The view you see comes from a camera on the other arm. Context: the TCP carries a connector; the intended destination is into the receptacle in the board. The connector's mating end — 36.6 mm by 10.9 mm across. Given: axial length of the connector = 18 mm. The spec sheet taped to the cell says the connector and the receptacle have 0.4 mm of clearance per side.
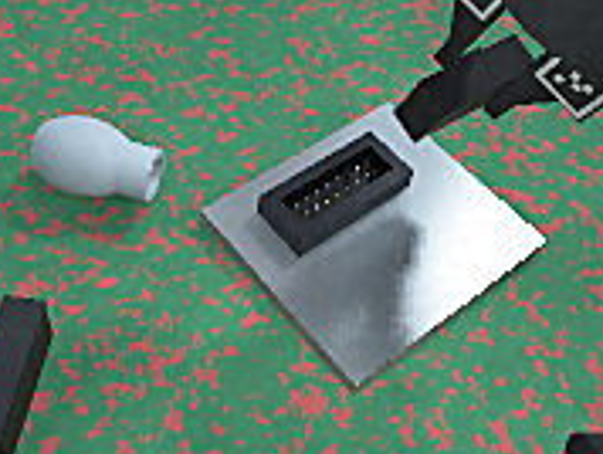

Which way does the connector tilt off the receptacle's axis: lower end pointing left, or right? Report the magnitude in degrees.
18° left
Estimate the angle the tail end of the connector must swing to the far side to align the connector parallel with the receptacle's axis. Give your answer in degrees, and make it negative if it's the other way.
9
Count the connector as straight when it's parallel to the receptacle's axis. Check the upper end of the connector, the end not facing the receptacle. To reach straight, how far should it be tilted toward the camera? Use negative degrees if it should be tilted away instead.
-9°
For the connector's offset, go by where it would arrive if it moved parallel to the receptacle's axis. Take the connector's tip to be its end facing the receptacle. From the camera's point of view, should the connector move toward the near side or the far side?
Toward the near side.
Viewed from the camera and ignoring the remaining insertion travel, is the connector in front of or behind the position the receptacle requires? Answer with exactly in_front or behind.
behind
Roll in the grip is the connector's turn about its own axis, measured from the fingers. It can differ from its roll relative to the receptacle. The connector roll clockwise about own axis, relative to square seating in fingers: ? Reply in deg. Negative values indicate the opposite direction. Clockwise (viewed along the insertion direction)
12
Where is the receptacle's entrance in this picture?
(338, 183)
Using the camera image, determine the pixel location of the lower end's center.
(447, 104)
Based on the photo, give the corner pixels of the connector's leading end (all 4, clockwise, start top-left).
(391, 111), (478, 67), (499, 97), (413, 144)
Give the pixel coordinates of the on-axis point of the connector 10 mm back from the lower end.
(465, 87)
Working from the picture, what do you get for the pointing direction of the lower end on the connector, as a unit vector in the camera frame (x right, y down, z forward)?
[-0.33, 0.38, 0.86]
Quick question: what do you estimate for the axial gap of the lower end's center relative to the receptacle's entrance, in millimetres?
31
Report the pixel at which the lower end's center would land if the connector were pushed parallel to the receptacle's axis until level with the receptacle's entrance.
(423, 170)
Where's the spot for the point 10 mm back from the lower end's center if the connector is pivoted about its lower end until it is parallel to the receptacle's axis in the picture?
(456, 79)
